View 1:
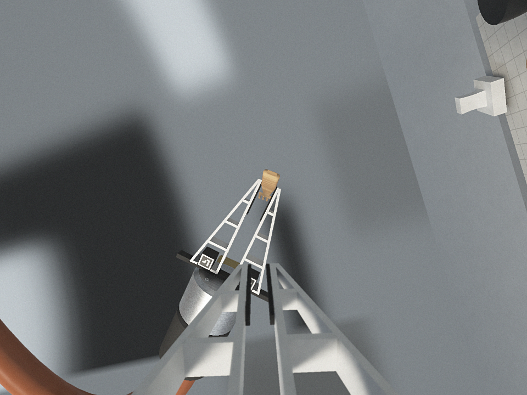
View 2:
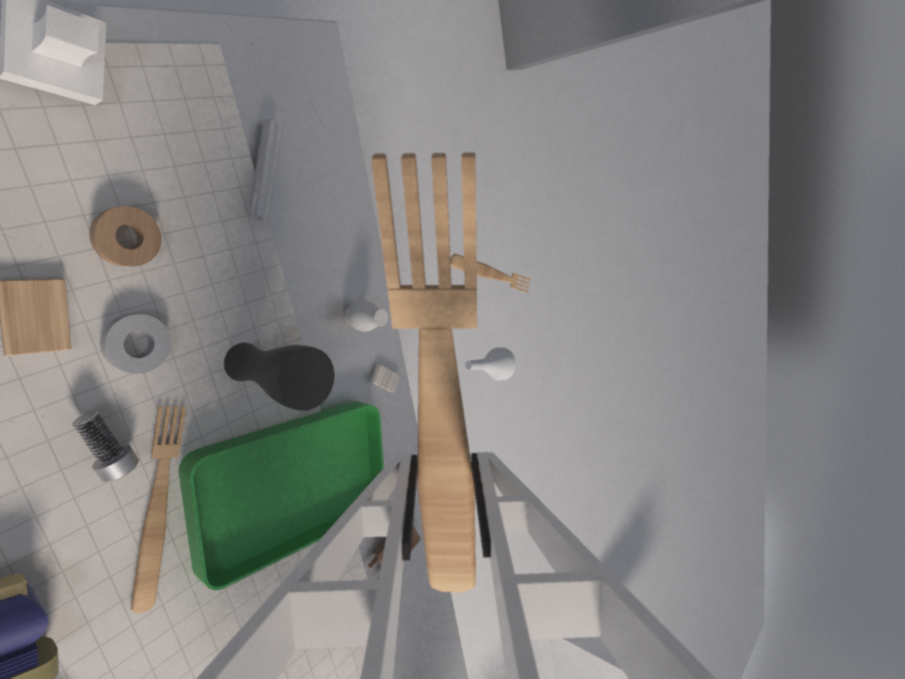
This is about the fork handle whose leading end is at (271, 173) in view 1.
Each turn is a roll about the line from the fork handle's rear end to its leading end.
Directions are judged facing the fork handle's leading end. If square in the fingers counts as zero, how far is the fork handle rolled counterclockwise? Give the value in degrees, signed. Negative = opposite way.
5
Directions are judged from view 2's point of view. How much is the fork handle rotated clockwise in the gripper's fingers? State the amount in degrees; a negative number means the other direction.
5
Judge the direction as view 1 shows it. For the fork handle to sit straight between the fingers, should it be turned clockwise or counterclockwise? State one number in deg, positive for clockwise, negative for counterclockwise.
5
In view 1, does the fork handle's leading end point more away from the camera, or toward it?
toward
